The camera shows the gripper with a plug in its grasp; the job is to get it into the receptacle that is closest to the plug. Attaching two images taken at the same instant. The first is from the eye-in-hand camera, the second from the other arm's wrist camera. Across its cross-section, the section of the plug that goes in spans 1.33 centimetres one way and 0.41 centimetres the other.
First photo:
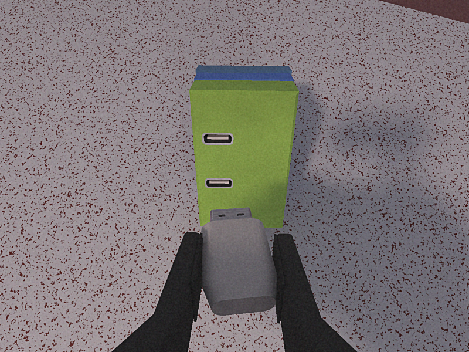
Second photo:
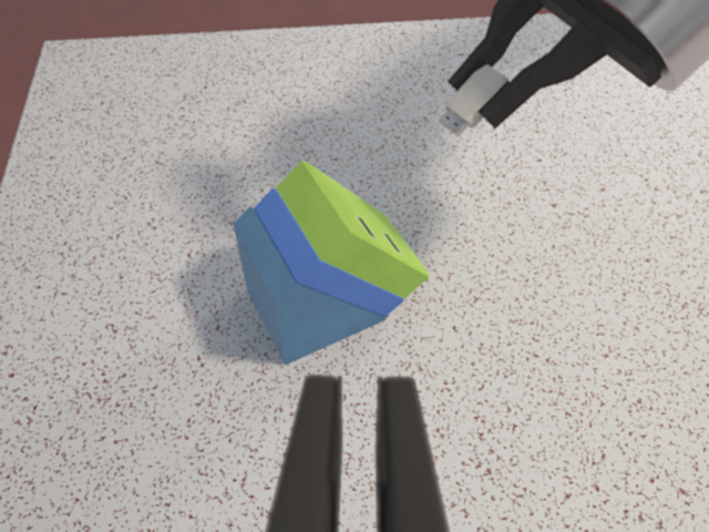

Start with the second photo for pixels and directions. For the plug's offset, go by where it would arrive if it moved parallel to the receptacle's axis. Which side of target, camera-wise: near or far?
Far.
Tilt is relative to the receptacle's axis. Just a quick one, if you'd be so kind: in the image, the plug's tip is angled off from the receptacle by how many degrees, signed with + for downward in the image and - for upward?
+5°
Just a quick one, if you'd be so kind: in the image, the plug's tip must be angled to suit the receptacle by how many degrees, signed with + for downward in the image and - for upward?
-5°
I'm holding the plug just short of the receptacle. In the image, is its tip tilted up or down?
Down
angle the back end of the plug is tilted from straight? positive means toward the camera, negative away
-7°
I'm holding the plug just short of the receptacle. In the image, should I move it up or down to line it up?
down
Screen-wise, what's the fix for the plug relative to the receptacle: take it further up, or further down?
Take it further down on the screen.
